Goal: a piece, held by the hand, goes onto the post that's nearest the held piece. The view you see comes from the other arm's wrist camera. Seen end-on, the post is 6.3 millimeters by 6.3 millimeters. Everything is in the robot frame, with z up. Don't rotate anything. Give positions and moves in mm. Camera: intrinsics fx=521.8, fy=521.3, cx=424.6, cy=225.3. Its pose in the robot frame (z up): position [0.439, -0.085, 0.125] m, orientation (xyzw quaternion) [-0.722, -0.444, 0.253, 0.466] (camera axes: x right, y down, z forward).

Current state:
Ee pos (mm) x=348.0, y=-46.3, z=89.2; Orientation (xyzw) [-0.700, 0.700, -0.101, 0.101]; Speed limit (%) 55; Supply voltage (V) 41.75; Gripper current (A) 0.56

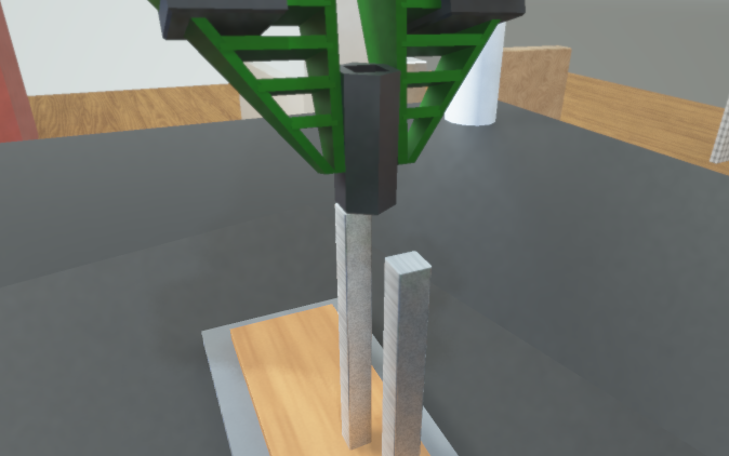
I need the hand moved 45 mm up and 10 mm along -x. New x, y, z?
x=338.0, y=-46.3, z=134.2
